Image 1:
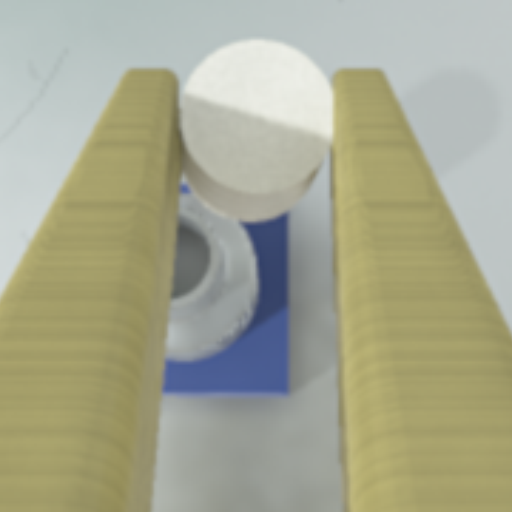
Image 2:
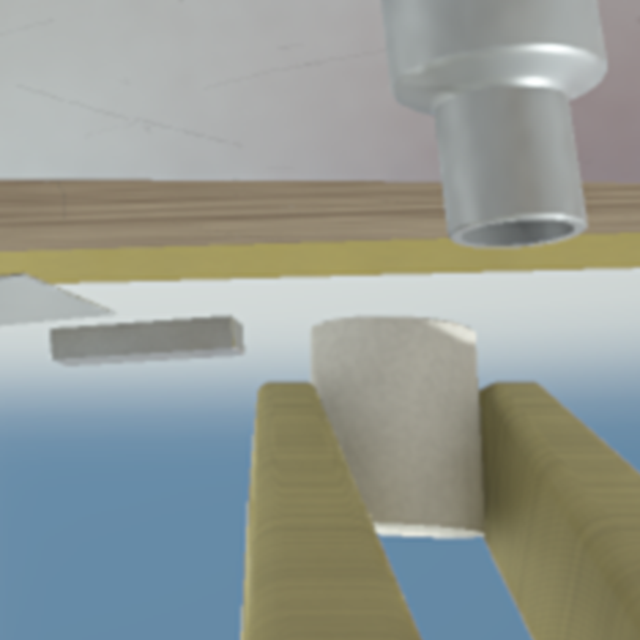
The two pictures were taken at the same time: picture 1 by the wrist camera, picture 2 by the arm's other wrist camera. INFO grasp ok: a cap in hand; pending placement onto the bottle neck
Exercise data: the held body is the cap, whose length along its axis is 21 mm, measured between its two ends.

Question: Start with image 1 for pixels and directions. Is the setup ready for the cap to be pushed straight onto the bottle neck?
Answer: No. Tilt the cap's back end 4° to the left, pivoting on its leading end. Move the cap 11 mm to the left and 12 mm toward the bottom of the picture. Then push it straight on.
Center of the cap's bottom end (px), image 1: [249, 152]
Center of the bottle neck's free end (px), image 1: [167, 255]
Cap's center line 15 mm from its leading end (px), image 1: [255, 127]
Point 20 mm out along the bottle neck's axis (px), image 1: [153, 234]
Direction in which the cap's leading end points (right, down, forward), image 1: [-0.07, 0.27, 0.96]
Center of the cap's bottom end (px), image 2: [391, 330]
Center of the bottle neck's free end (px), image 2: [517, 233]
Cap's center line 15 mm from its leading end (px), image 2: [395, 468]
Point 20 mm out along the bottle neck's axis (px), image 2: [543, 425]
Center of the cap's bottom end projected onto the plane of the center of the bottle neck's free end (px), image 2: [384, 259]
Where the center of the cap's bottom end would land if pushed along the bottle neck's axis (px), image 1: [250, 164]
